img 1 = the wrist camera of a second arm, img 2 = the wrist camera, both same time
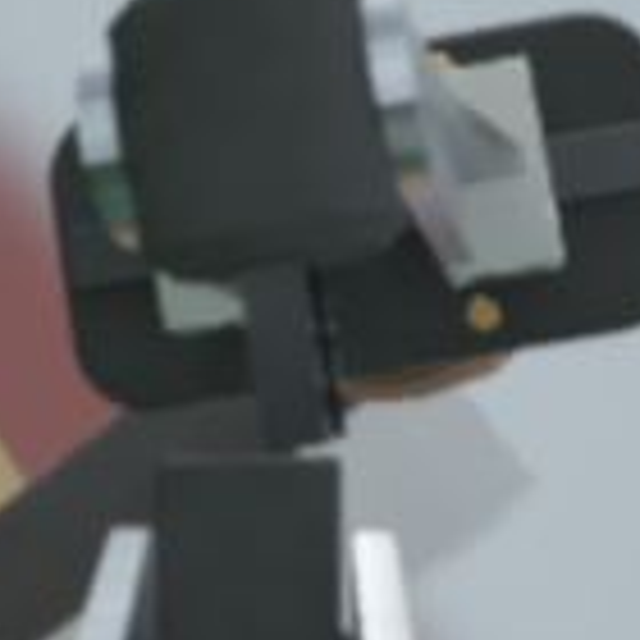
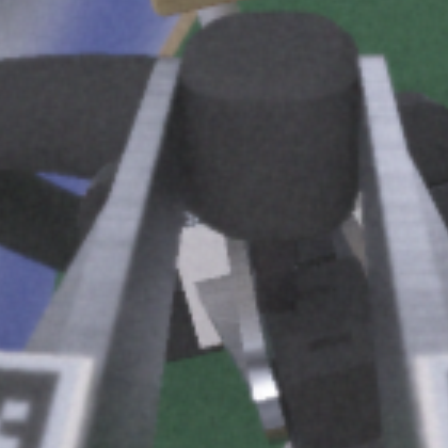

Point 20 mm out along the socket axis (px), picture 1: (253, 272)
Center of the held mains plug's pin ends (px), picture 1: (309, 446)
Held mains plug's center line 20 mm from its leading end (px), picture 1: (277, 250)
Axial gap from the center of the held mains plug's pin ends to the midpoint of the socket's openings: 2 mm
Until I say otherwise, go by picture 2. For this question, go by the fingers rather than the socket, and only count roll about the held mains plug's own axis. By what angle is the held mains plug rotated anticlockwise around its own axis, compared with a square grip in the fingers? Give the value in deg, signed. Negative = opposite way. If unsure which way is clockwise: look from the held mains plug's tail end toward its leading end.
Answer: 0
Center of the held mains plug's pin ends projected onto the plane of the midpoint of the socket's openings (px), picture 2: (279, 294)
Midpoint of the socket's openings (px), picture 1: (252, 459)
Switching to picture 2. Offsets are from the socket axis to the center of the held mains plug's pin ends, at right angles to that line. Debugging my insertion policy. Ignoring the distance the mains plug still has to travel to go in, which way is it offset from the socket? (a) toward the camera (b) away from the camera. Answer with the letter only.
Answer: b
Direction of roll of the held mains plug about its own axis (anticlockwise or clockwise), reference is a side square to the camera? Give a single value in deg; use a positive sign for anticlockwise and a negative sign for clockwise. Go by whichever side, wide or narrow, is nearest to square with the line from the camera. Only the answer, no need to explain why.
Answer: -2
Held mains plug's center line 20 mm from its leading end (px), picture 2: (274, 193)
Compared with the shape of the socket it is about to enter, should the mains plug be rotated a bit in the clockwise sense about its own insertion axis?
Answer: No
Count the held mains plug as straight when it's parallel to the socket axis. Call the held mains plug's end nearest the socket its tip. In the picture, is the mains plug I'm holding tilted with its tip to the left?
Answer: Yes
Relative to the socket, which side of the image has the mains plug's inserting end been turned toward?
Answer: Left
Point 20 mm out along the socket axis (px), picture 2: (301, 225)
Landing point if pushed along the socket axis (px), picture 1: (309, 462)
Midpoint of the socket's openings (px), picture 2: (322, 316)
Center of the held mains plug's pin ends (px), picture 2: (277, 287)
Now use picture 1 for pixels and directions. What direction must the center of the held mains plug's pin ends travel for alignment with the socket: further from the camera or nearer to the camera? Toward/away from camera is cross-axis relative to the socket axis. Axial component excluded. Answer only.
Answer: Further
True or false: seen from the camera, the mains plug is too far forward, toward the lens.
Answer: True
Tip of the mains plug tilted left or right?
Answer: Right
